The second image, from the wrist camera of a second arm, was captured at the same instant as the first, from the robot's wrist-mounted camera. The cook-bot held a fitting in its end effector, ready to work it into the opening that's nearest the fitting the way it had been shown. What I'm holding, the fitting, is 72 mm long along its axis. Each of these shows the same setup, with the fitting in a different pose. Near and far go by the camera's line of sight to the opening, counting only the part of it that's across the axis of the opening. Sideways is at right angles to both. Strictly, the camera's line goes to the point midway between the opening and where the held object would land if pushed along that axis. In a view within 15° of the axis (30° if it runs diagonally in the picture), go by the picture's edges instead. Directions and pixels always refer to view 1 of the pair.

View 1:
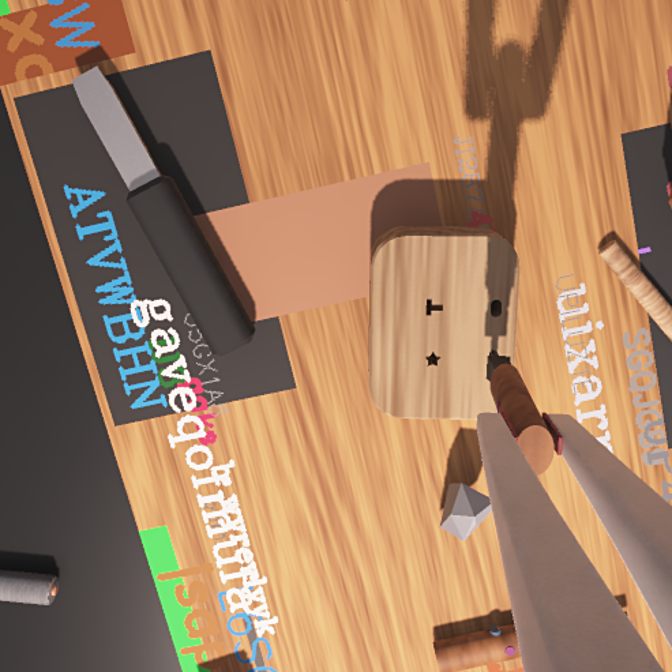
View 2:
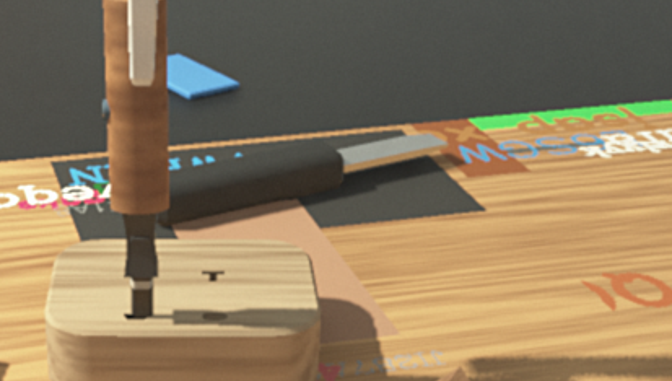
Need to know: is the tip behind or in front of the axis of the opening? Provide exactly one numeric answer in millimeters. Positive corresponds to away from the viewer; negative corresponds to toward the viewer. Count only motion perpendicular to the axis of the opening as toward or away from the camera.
-1.2
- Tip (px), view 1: (493, 356)
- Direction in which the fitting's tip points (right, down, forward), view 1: [0.06, -0.22, 0.97]
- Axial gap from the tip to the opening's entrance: 0.2 mm

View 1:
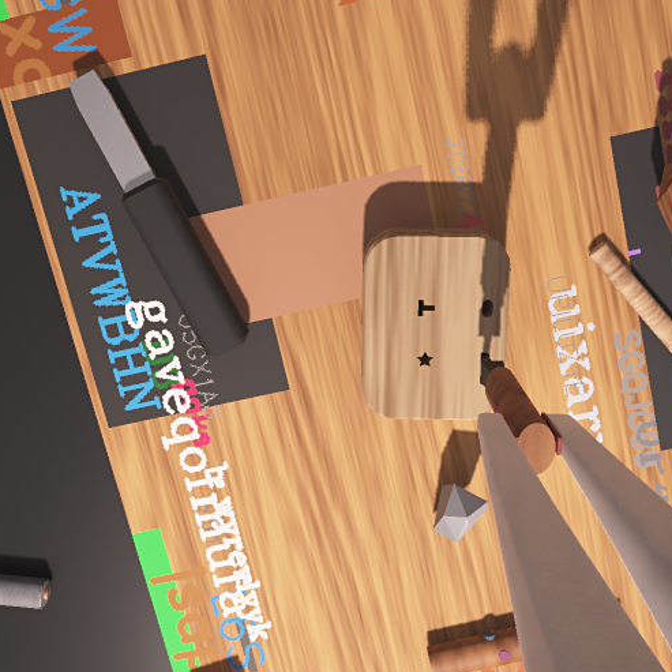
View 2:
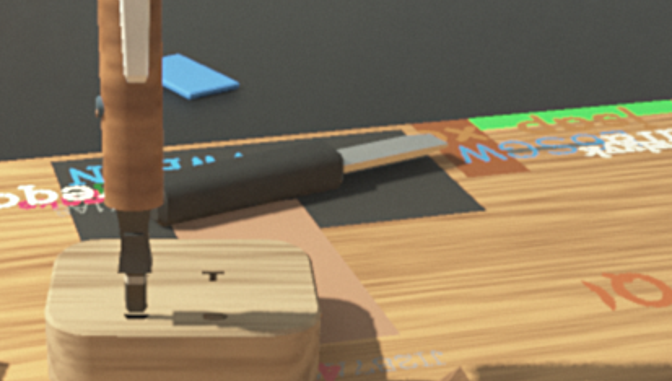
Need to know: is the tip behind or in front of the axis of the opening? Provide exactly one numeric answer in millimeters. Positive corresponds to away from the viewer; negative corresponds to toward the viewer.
0.0
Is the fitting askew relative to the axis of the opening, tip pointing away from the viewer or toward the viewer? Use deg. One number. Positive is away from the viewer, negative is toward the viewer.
0
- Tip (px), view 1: (485, 362)
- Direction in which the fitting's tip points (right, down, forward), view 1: [0.02, -0.19, 0.98]
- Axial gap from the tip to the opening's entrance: 1.6 mm

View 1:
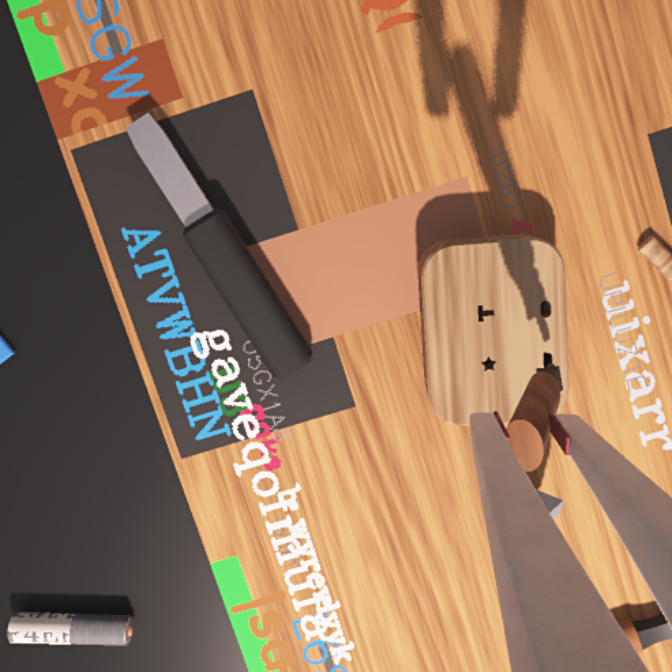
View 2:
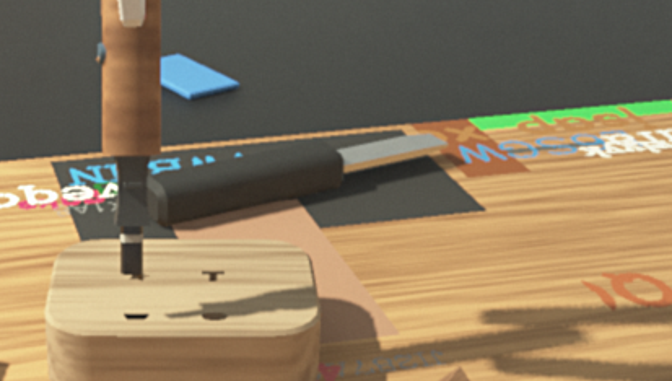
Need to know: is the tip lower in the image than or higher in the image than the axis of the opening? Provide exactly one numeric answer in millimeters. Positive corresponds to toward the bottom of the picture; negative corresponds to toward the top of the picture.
0.9
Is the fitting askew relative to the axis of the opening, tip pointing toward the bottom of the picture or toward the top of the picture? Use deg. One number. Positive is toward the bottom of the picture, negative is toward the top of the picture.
-1
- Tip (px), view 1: (552, 370)
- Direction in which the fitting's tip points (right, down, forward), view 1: [0.35, -0.15, 0.92]
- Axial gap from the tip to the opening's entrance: 10.2 mm
